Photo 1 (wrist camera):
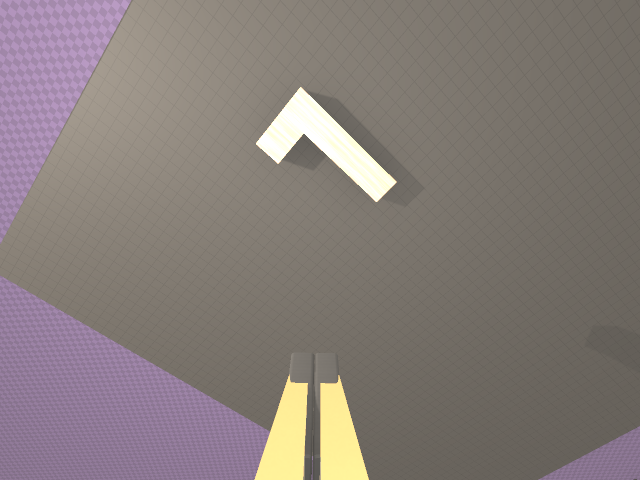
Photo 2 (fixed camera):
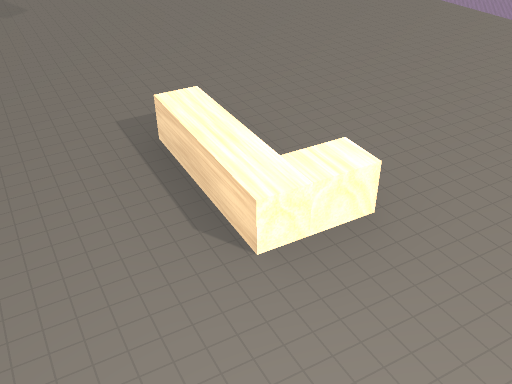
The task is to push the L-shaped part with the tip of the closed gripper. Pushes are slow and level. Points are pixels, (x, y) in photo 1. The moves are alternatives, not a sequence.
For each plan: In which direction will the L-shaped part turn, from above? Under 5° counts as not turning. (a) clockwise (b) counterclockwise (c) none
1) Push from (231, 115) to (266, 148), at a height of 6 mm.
b
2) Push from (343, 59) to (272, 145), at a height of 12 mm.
b
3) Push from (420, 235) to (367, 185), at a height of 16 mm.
c
